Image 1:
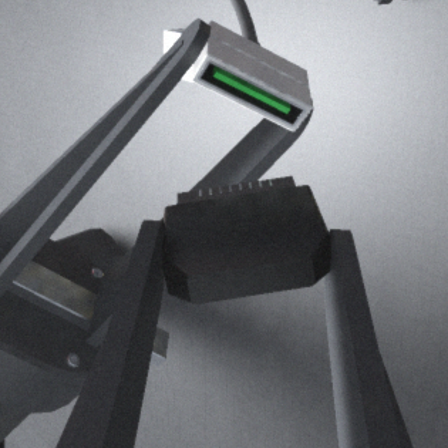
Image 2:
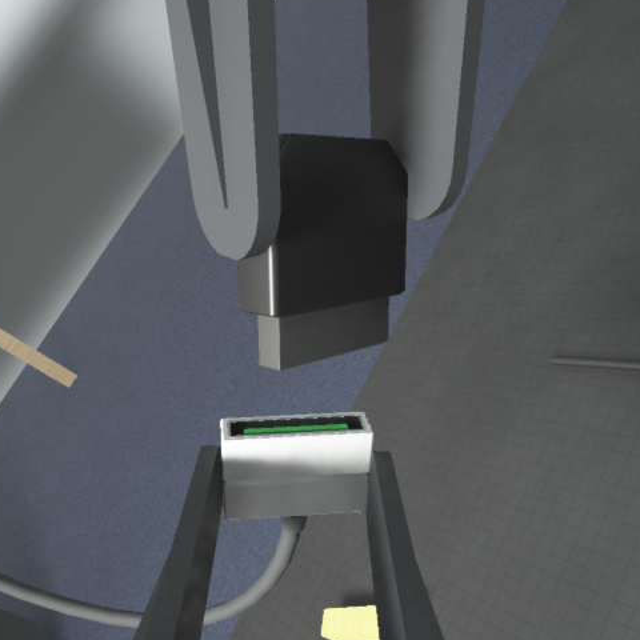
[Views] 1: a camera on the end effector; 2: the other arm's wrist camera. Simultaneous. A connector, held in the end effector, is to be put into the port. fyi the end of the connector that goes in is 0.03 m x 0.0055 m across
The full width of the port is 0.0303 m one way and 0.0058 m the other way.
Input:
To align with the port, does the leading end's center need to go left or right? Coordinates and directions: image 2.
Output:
Left
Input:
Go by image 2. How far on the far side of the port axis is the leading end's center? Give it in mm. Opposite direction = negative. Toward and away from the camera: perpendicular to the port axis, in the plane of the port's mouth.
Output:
-13.9
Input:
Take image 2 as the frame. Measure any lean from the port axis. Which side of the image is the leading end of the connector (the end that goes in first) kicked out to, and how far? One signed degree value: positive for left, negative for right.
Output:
-3°
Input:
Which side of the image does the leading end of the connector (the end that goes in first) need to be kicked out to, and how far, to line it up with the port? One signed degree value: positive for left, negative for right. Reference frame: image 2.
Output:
3°
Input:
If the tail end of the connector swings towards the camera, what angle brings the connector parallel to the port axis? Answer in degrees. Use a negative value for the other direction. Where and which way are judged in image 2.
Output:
12
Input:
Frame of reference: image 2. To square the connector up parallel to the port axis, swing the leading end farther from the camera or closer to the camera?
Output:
Farther
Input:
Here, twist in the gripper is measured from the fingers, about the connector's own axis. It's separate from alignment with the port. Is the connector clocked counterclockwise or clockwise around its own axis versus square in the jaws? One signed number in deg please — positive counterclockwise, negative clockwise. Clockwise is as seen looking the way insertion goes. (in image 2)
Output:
9
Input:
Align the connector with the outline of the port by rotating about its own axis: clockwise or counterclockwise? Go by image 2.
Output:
Clockwise
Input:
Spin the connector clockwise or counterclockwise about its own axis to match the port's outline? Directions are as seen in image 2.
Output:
Clockwise
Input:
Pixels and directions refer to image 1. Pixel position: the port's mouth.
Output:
(252, 94)
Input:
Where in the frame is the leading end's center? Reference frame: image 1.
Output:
(236, 193)
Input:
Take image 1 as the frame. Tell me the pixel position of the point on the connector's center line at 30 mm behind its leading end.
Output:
(247, 257)
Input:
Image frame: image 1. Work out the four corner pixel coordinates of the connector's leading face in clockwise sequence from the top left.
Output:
(176, 192), (292, 175), (294, 193), (180, 211)
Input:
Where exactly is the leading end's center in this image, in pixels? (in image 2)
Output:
(328, 353)
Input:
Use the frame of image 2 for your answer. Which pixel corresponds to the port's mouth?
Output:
(296, 425)
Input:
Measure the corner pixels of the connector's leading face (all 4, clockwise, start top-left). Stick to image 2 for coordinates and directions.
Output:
(259, 365), (367, 338), (388, 342), (280, 371)
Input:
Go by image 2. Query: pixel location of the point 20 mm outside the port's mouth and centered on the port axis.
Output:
(298, 347)
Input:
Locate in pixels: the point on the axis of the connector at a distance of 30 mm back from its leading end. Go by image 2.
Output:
(327, 190)
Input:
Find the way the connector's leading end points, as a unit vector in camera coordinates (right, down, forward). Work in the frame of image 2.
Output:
[0.02, 0.97, 0.25]
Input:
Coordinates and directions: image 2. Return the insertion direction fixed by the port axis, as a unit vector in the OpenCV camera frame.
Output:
[-0.01, 0.89, 0.46]
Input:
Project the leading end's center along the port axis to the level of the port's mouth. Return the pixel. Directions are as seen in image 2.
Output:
(322, 463)
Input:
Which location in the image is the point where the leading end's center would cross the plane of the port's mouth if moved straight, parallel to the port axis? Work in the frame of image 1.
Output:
(237, 137)
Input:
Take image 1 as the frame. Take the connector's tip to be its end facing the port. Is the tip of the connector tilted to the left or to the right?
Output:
The tip is tilted to the left.
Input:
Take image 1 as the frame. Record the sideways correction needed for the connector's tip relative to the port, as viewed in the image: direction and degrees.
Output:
Right, 6°
